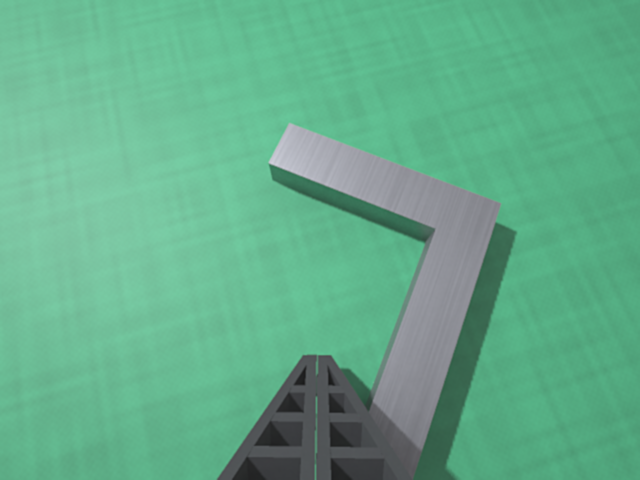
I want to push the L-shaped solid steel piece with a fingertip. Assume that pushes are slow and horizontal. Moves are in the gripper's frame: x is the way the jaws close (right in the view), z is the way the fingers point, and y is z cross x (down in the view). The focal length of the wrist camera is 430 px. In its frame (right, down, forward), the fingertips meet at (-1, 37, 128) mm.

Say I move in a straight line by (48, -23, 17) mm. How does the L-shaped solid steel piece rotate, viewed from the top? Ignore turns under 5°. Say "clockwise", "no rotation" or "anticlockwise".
anticlockwise

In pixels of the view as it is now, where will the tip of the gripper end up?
(468, 273)

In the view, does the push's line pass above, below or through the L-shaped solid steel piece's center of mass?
Below it
